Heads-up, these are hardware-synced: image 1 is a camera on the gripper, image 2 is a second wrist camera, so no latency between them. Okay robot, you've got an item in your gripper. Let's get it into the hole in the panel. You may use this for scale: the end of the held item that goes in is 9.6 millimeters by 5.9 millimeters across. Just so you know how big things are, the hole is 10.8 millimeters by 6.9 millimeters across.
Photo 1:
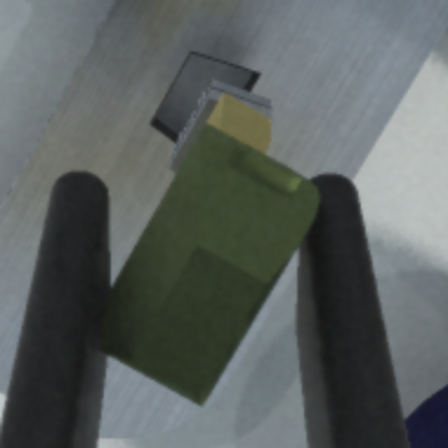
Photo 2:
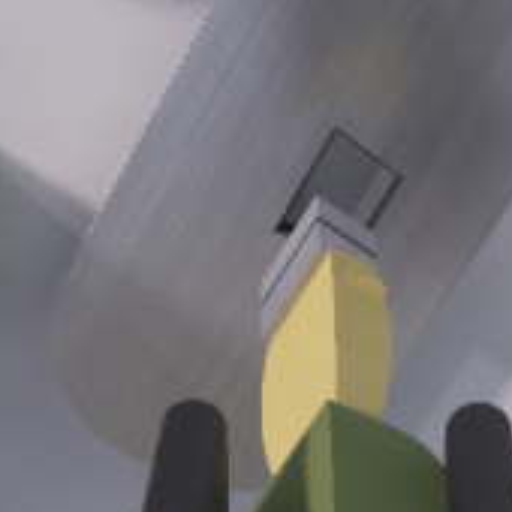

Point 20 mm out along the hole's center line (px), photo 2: (329, 309)
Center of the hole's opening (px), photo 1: (202, 104)
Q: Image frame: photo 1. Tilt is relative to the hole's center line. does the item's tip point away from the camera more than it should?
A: yes
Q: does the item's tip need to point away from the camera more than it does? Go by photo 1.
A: no
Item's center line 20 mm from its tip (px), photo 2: (326, 400)
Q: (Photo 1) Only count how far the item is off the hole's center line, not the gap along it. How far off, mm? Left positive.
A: -1.5 mm
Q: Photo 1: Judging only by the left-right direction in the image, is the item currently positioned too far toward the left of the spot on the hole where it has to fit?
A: No
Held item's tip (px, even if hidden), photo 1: (220, 126)
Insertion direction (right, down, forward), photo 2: [0.07, -0.40, 0.91]
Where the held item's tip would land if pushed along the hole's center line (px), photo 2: (325, 207)
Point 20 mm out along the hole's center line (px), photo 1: (211, 180)
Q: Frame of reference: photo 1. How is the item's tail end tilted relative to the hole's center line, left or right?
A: Left
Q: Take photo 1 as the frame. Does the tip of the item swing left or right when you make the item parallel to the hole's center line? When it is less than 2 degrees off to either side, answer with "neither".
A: Left
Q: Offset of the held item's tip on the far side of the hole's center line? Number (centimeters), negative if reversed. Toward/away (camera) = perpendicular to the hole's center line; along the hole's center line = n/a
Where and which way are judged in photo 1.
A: -0.06
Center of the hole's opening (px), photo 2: (341, 199)
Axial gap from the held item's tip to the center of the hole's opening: 0.85 cm
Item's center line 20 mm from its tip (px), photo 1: (213, 185)
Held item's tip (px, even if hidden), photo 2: (320, 250)
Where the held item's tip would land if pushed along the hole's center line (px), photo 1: (215, 96)
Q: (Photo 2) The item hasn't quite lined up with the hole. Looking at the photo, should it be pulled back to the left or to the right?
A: It should be pulled back to the right.
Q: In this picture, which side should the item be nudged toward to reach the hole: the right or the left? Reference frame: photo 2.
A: It should be nudged toward the right.
